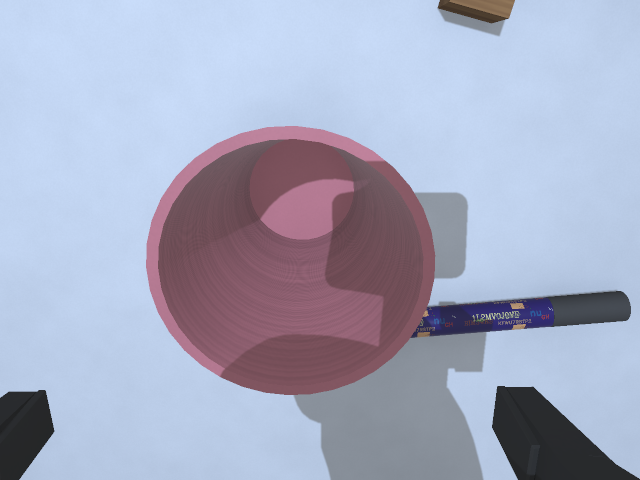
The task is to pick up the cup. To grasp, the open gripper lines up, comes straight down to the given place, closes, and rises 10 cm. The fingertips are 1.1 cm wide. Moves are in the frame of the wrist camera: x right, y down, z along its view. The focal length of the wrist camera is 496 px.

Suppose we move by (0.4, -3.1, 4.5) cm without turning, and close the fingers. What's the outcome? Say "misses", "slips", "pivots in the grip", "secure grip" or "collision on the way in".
secure grip

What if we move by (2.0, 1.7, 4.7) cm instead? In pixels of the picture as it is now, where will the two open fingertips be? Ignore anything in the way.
(196, 413) and (504, 410)

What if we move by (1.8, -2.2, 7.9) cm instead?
(212, 279) and (467, 277)

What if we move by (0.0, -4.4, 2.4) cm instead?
(100, 212) and (461, 209)

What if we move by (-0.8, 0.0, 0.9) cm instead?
(36, 397) and (445, 393)

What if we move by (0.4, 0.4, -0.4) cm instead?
(62, 438) and (521, 433)
